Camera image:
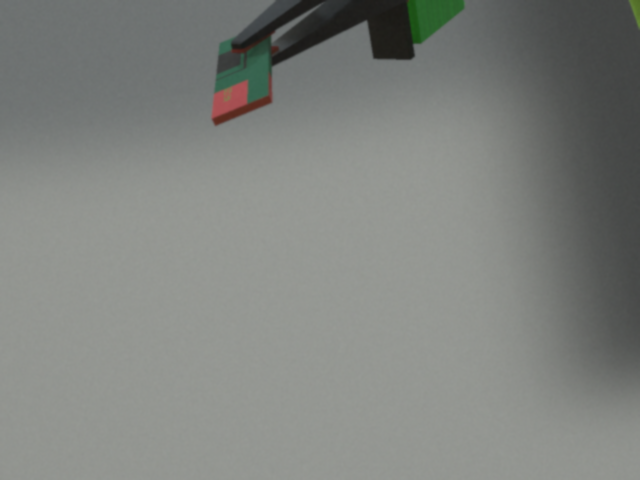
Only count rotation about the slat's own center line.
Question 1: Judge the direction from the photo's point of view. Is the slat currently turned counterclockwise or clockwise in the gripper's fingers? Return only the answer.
Counterclockwise
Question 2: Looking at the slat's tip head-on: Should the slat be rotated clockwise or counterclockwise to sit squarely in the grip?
Clockwise
